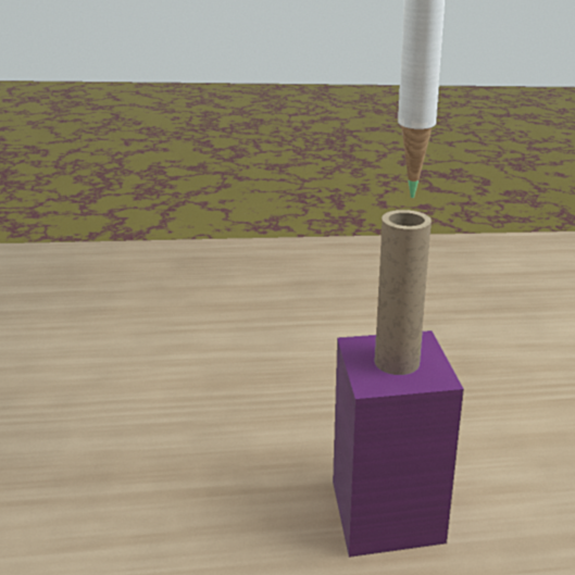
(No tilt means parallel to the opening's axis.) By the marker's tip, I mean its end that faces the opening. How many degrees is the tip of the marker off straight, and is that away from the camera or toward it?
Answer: 6°, away from the camera
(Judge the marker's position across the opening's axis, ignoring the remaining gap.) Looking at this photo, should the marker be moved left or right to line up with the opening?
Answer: It should be moved left.
